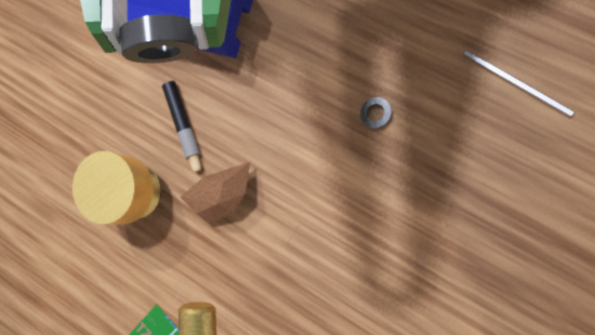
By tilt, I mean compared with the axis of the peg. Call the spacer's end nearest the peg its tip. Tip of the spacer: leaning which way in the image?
Right

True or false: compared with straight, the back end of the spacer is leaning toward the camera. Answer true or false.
false

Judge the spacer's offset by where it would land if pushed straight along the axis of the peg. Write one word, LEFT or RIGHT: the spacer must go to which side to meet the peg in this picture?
RIGHT

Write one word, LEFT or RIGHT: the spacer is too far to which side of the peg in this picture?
LEFT

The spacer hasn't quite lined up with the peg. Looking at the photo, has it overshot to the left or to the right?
It has overshot to the left.
